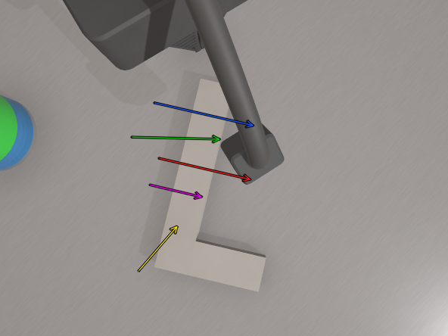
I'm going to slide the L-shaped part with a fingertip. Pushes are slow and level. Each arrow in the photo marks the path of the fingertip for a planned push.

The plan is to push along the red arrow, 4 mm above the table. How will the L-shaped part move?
It slides, and turns clockwise by about 40° (seen from above).
